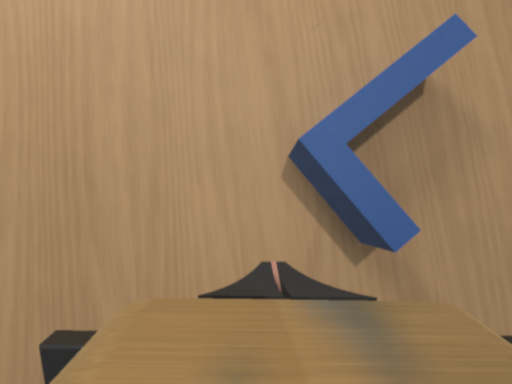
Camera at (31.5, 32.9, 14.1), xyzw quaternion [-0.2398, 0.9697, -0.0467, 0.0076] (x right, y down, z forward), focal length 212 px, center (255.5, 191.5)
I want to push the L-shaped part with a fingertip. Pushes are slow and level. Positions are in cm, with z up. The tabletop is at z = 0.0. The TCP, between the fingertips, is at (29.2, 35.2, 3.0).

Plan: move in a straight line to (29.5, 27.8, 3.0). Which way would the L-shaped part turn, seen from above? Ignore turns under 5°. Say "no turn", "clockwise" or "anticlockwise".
clockwise

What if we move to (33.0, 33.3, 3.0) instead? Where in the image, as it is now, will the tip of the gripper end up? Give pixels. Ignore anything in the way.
(225, 205)

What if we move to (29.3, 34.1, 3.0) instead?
(281, 252)

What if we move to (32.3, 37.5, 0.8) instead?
(207, 271)

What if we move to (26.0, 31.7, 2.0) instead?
(350, 237)

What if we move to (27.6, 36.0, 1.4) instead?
(290, 290)
